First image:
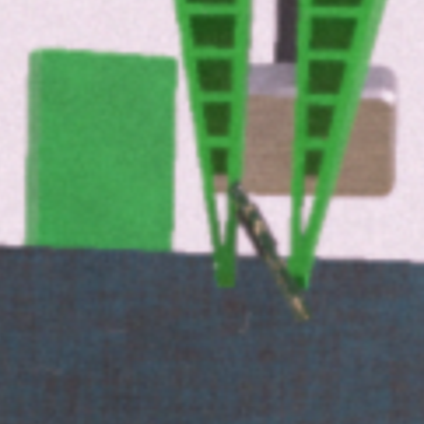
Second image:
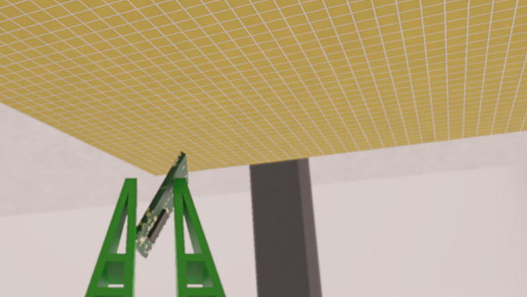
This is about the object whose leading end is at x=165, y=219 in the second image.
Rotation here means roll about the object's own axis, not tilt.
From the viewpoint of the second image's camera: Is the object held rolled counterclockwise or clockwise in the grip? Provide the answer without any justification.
clockwise
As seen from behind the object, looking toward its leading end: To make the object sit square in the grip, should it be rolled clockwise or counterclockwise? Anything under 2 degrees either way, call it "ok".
counterclockwise
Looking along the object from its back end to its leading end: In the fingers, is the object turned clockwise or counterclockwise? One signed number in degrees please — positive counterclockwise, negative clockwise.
-30
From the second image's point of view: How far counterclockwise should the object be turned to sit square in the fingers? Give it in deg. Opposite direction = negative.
30
